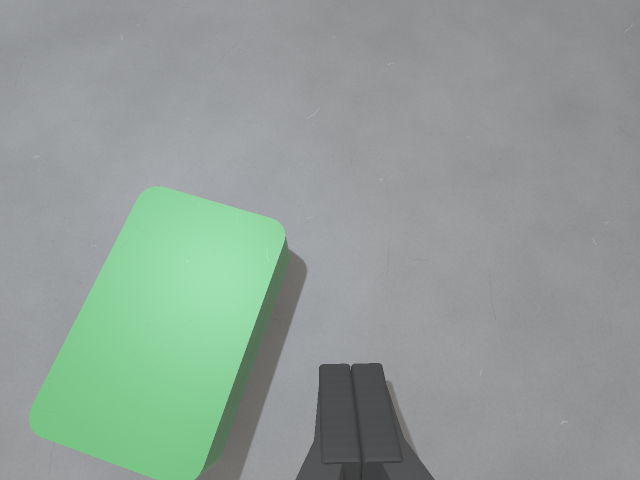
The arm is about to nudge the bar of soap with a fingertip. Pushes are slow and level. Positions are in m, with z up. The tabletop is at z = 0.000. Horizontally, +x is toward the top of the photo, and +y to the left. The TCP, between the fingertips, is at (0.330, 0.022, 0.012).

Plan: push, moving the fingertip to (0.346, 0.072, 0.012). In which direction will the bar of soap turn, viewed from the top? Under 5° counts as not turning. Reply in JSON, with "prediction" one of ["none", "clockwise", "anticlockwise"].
{"prediction": "none"}

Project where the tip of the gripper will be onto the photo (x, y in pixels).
(194, 324)

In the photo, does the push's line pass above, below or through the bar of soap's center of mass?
Through it
